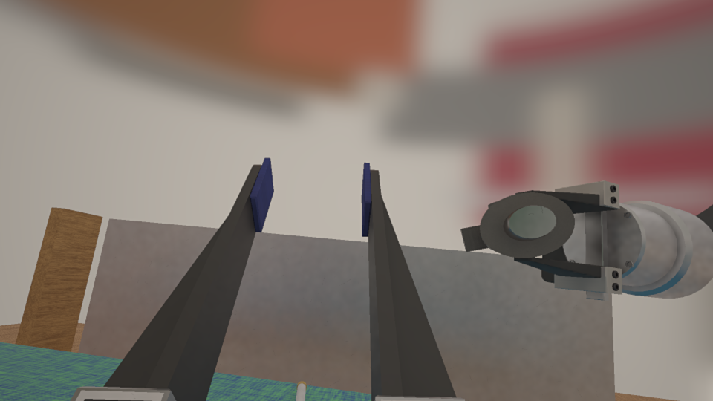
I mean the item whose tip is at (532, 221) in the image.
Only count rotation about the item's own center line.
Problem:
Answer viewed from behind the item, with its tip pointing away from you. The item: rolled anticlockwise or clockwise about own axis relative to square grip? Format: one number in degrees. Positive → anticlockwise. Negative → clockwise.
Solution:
-16
